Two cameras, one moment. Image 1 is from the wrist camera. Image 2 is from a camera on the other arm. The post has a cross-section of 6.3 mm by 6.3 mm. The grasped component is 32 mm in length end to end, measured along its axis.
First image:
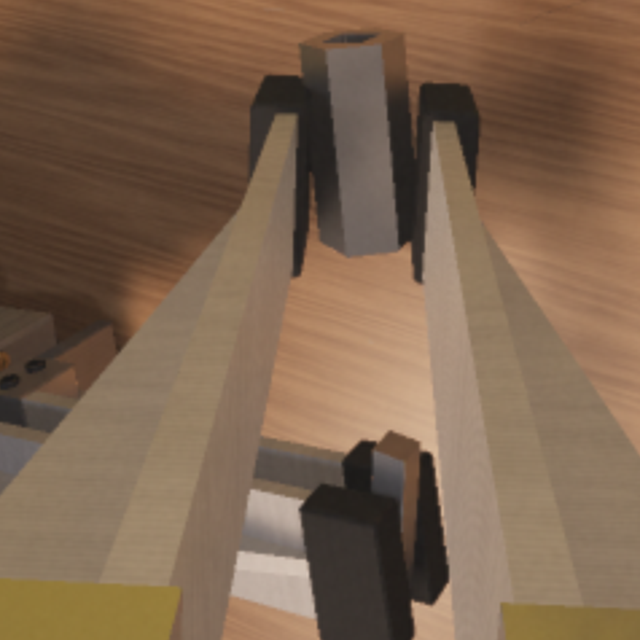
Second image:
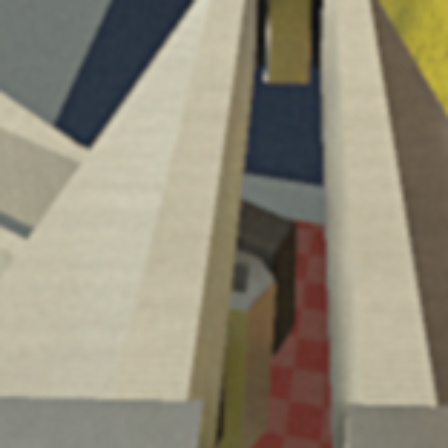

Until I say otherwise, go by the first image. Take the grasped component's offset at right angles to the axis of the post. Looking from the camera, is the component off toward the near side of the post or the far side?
Near side

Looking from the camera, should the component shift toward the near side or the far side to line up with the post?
Far side

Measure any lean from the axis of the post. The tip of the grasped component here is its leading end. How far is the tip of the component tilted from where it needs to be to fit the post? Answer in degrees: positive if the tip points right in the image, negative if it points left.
+7°

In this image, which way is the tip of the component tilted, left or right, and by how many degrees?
Right, 7 degrees

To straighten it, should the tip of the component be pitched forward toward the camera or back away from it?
The tip should be pitched back away from the camera.

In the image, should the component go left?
No

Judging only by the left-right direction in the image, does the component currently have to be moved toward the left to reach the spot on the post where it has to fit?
No

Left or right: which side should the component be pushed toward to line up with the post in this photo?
right
